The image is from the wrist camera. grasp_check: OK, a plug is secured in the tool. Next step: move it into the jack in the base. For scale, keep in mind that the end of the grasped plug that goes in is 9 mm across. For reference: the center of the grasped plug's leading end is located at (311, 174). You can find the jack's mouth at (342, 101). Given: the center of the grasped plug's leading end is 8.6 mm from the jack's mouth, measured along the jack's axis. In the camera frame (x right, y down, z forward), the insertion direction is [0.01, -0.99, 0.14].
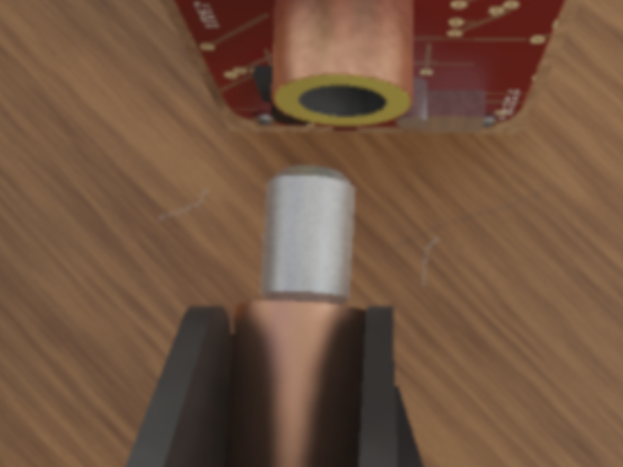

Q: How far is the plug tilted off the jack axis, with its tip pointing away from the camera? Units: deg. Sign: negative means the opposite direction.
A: -1.8
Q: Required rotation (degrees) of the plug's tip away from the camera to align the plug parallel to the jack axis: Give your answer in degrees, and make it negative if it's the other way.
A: 1.8
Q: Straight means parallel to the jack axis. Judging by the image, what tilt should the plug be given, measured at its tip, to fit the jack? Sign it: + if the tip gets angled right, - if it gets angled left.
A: -1.9°
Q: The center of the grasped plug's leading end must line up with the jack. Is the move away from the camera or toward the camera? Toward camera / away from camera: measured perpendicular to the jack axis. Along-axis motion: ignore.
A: Away
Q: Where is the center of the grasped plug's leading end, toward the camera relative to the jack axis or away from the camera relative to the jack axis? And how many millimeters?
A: 2 mm toward
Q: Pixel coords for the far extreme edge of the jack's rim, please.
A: (341, 117)
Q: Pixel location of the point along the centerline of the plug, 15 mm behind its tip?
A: (303, 319)
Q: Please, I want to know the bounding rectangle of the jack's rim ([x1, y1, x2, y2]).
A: [298, 84, 386, 117]
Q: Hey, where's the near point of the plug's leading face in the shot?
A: (311, 166)
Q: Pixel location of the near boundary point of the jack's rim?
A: (343, 84)
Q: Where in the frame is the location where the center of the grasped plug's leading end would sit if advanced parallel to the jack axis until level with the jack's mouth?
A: (313, 93)
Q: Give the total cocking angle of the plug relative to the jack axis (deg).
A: 2.6
